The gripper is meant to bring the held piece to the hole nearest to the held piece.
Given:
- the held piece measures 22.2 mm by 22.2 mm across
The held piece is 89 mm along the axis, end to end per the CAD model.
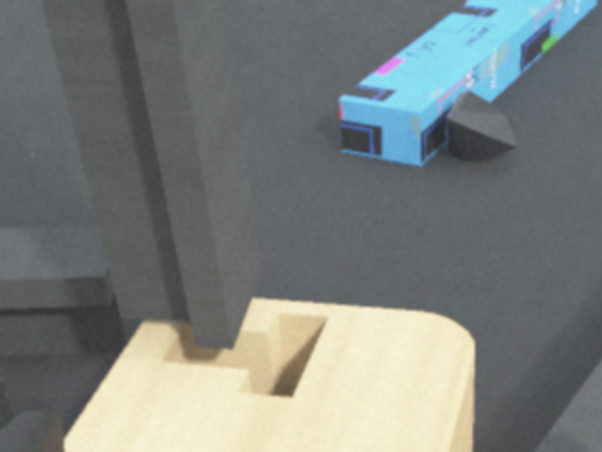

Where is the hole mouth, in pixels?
[241, 349]
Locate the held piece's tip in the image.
[188, 306]
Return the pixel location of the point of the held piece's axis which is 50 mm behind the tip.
[134, 39]
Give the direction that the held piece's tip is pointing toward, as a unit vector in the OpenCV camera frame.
[0.07, 0.71, 0.70]
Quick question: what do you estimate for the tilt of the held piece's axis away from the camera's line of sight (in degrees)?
53°
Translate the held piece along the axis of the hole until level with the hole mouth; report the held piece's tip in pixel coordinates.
[190, 318]
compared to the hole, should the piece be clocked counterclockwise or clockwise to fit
clockwise
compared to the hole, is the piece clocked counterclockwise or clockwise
counterclockwise
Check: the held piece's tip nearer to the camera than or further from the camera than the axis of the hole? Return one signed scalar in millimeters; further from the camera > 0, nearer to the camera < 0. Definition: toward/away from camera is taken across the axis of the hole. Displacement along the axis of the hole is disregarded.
12
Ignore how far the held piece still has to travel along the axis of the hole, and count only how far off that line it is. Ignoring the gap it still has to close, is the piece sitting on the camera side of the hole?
No
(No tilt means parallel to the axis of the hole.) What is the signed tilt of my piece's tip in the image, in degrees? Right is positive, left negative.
2°
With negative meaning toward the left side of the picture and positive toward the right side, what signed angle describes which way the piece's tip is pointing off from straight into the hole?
+2°
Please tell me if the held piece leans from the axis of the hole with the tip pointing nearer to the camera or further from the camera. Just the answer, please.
Further
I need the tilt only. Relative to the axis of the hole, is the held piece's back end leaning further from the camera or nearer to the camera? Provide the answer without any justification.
Nearer
